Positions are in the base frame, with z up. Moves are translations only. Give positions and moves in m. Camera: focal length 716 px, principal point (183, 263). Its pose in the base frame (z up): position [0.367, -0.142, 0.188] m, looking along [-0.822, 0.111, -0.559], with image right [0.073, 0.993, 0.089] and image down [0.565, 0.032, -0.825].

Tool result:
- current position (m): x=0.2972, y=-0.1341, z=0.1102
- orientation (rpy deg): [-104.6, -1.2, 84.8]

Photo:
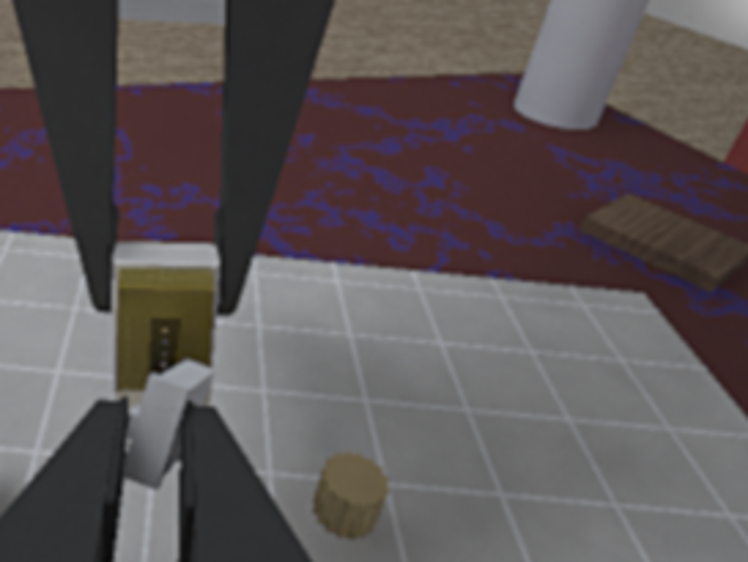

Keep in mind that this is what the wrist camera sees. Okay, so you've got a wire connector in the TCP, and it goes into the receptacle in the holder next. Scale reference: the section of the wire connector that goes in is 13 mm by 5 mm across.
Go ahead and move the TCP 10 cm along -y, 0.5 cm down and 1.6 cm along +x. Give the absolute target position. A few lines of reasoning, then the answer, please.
Now at x=0.2972, y=-0.1341, z=0.1102
Move by x=0.0160, y=-0.1000, z=-0.0050
x: 0.2972 + 0.0160 = 0.3132
y: -0.1341 - 0.1000 = -0.2341
z: 0.1102 - 0.0050 = 0.1052
Answer: x=0.3132, y=-0.2341, z=0.1052
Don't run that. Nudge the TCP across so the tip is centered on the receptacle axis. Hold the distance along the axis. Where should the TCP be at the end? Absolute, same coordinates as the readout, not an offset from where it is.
x=0.2970, y=-0.1383, z=0.1100
